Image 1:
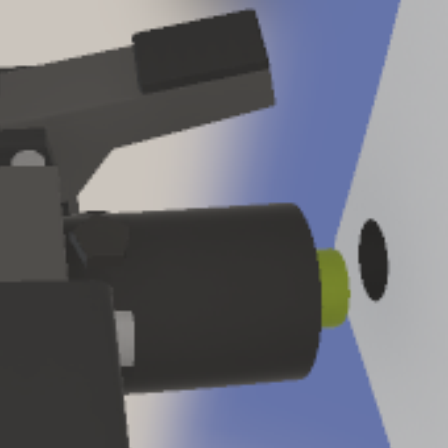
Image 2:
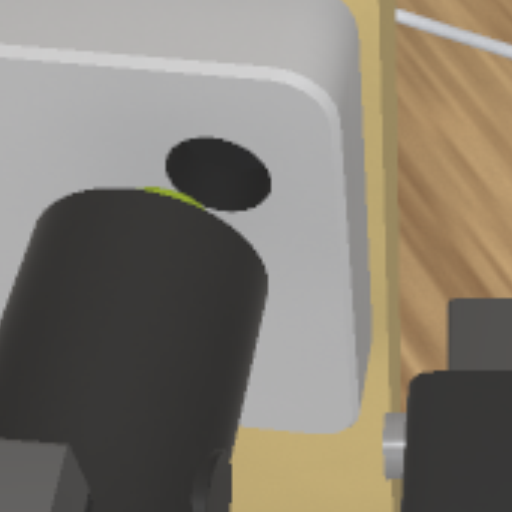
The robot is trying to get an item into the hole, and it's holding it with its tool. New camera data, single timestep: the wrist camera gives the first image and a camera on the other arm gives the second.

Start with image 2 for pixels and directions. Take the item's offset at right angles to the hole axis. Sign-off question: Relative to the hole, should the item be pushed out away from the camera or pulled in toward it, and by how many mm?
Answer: In toward the camera, 1 mm

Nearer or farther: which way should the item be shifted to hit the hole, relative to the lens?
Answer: Nearer

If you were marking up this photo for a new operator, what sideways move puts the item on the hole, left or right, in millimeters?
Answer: Right, 4 mm

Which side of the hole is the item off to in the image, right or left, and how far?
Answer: Left, 4 mm
